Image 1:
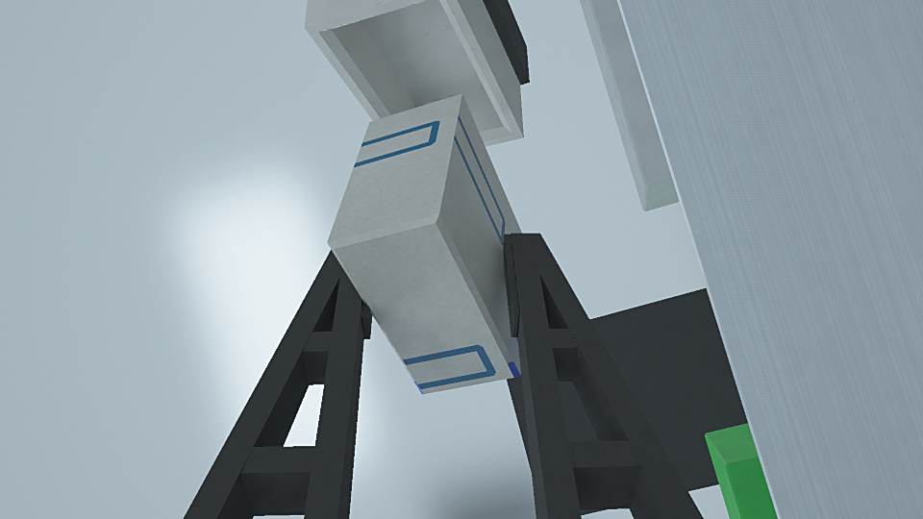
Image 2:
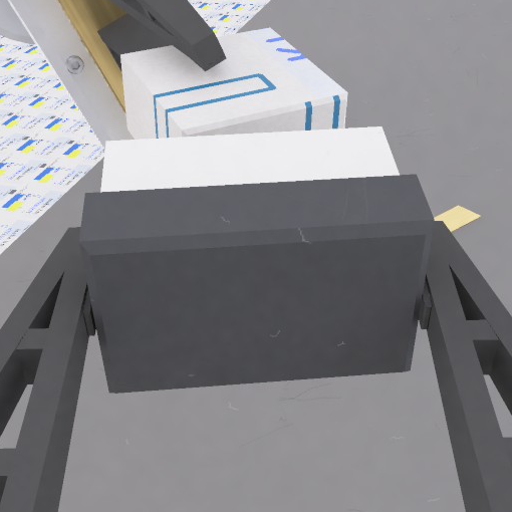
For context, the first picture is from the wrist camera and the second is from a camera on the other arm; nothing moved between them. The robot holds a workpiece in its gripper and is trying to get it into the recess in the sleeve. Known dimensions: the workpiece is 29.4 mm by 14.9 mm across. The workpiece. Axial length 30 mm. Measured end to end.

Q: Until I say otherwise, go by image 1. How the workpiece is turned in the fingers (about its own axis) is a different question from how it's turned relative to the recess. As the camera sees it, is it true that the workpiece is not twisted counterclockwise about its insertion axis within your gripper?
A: No
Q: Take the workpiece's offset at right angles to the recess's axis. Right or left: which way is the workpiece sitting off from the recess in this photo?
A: right
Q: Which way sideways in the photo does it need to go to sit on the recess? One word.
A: left
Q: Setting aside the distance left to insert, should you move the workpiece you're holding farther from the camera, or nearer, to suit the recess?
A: Nearer
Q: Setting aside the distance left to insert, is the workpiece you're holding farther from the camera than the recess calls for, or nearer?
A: Farther
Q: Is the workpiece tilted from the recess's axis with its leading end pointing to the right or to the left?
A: right
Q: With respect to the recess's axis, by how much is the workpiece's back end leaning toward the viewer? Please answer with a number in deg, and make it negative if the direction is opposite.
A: +20
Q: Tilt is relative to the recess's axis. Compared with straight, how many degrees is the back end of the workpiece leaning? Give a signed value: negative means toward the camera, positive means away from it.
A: -20°
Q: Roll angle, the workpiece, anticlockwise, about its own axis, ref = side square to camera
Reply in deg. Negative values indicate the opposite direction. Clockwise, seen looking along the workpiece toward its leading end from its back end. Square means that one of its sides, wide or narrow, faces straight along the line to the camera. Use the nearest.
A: +30
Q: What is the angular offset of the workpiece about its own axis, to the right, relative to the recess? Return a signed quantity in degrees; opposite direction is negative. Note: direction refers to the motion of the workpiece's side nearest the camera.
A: -2
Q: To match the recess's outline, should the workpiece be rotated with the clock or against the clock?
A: with
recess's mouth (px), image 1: (424, 88)
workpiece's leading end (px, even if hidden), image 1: (452, 183)
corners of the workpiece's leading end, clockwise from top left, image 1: (376, 122), (460, 96), (522, 240), (446, 258)
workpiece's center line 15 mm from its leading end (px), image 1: (442, 244)
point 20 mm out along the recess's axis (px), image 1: (423, 189)
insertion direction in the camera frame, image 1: [-0.02, -0.88, 0.48]
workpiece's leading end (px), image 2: (269, 153)
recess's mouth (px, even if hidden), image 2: (247, 201)
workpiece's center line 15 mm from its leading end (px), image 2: (230, 111)
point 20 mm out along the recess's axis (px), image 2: (238, 128)
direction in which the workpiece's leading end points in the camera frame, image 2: [0.45, 0.56, -0.69]
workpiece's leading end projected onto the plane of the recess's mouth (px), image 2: (279, 216)
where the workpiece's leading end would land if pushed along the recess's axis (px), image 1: (451, 101)
